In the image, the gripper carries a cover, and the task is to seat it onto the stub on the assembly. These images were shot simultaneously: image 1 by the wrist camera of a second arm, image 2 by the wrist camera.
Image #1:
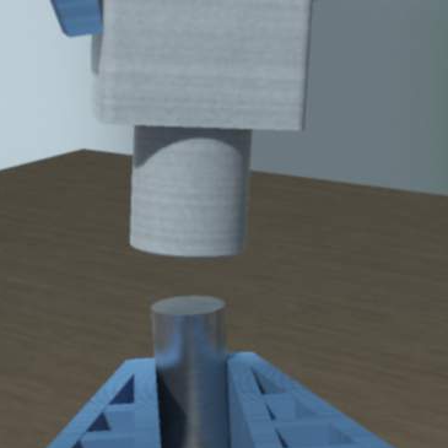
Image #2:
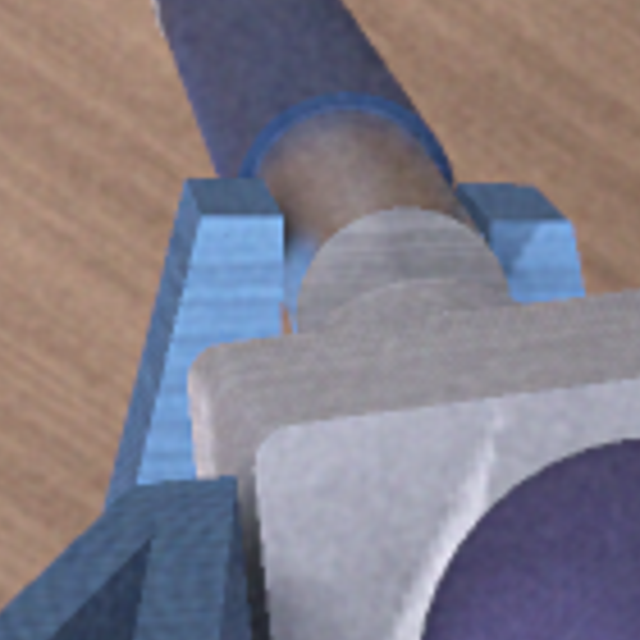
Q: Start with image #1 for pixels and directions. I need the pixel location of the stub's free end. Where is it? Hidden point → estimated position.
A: x=187, y=305

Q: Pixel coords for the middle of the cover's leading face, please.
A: x=187, y=247

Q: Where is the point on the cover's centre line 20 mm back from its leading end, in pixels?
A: x=194, y=99

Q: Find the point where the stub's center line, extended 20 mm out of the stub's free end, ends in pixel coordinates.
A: x=180, y=165

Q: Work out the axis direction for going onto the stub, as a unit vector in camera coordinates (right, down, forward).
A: [0.04, 0.96, 0.28]

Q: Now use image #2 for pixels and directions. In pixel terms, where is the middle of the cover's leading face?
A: x=427, y=444

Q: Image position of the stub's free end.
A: x=404, y=315

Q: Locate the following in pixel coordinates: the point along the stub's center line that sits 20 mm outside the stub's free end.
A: x=451, y=406

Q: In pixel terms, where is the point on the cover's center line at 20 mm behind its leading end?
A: x=524, y=542

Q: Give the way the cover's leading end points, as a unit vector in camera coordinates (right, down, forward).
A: [-0.26, -0.17, 0.95]

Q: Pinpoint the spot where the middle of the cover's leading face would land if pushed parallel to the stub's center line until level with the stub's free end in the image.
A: x=406, y=399

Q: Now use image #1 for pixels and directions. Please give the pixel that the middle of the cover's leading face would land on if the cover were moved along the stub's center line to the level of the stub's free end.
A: x=191, y=312

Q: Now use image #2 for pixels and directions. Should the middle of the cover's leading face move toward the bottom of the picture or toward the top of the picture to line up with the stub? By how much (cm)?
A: 0.4 cm up

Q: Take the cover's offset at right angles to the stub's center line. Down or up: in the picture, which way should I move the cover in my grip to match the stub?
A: up

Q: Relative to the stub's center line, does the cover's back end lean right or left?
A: right

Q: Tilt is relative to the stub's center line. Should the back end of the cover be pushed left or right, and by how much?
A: Left, 5°

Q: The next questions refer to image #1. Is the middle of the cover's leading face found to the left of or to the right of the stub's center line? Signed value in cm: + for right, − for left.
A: 0.0

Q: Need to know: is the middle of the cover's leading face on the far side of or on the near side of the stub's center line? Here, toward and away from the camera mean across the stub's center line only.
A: near side

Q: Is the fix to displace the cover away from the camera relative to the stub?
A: Yes
